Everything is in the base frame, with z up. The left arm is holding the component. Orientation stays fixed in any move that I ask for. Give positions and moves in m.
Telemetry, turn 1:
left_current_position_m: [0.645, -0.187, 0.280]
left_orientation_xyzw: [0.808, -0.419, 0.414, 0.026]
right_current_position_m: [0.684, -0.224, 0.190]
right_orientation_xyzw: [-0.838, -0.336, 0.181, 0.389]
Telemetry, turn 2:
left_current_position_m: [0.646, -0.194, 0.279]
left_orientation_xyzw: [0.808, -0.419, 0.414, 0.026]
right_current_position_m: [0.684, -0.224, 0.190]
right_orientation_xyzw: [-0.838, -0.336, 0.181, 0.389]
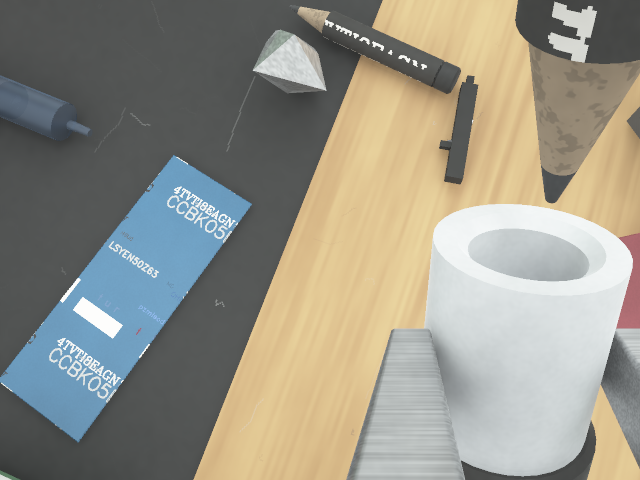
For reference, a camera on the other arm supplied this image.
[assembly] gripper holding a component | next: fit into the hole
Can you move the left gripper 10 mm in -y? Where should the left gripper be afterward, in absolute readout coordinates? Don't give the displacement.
[0.646, -0.204, 0.279]
